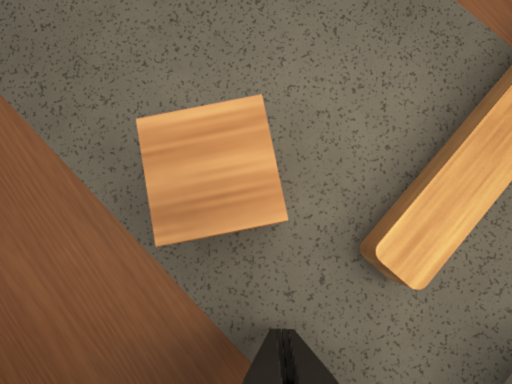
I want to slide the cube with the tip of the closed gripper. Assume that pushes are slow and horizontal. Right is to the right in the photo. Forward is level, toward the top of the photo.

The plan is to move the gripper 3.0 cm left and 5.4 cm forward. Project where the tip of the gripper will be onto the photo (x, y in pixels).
[216, 214]

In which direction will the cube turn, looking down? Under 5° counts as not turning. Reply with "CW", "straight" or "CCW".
CW

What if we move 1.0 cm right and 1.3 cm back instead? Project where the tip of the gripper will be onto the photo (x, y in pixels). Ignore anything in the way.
[303, 364]
